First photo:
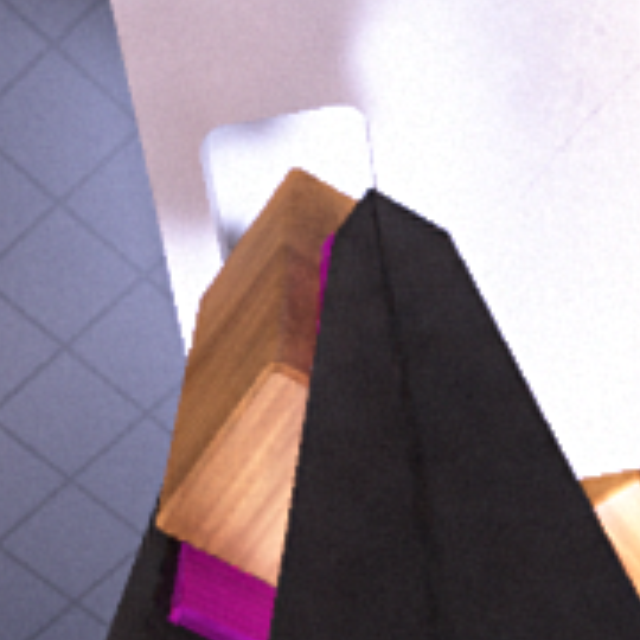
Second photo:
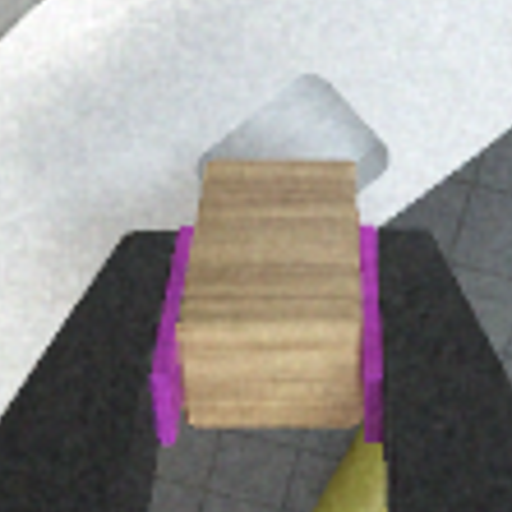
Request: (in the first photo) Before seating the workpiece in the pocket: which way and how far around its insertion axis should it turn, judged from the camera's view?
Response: counterclockwise 40.4°
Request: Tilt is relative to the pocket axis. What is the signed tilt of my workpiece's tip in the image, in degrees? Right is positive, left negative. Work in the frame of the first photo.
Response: 5.7°
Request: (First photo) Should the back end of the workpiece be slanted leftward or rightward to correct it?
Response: It should be slanted rightward.
